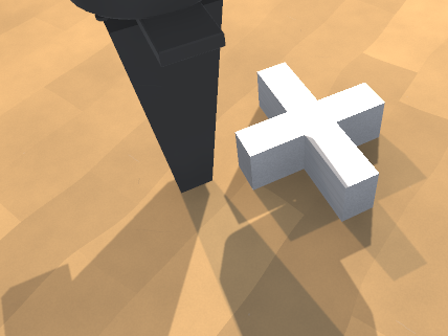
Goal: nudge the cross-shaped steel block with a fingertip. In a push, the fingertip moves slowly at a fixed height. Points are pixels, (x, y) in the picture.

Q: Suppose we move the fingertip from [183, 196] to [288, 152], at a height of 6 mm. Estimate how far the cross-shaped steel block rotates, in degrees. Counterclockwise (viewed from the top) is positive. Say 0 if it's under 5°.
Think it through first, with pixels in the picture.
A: In the picture, it goes mostly right.
The center of mass is at [310, 134]. Projected to the push's height, it's at [310, 143].
The push's line passes through the center of mass.
Pushing right, through the center of mass, slides it with almost no turn.
Answer: 0
